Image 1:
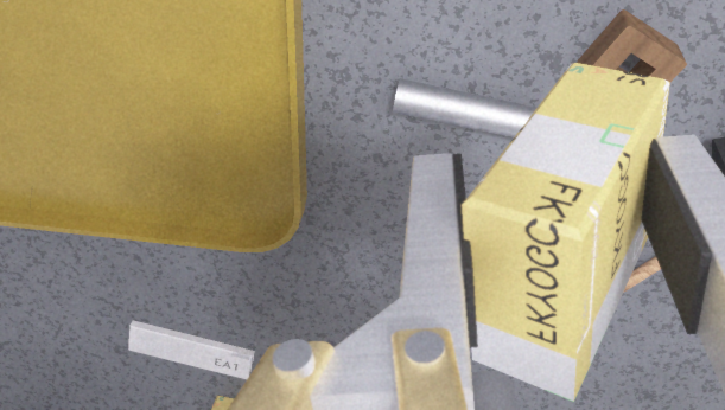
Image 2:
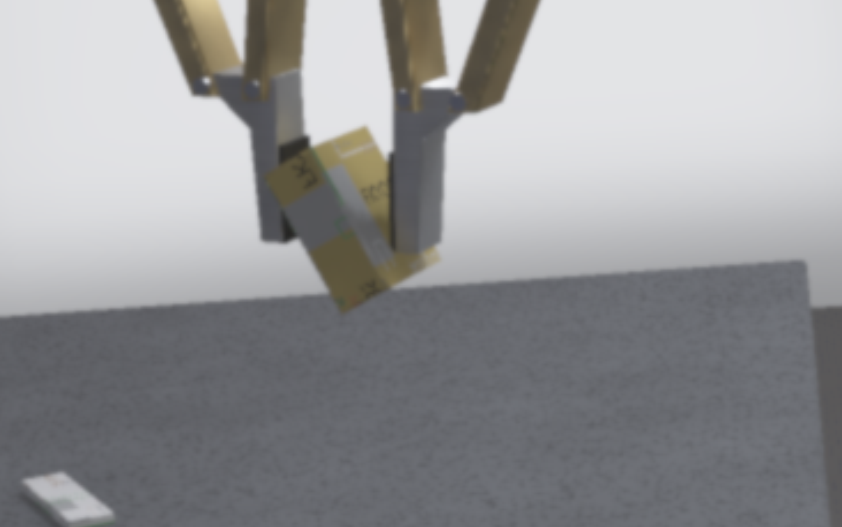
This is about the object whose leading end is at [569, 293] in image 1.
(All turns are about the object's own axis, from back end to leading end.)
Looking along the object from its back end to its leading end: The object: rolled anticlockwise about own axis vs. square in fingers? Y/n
No
